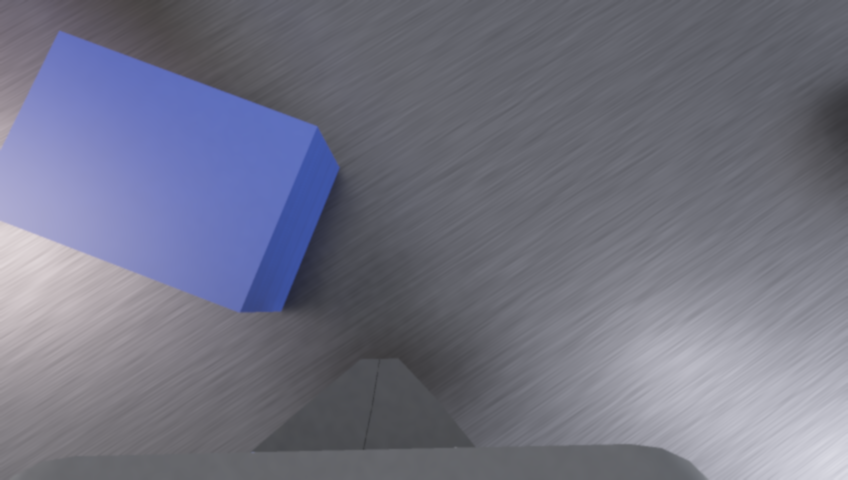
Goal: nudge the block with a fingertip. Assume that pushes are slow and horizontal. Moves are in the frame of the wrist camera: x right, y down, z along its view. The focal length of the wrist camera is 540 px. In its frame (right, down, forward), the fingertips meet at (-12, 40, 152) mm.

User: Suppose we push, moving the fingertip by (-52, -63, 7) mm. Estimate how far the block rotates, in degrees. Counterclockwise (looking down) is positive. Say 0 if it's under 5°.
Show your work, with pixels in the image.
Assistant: The push goes from (380, 383) to (206, 163).
In the image, it goes mostly up.
The center of mass is at (181, 185). Projected to the push's height, it's at (153, 171).
The push's line passes right of the center of mass.
Pushing up, right of the center of mass, turns it counterclockwise.
Answer: 15
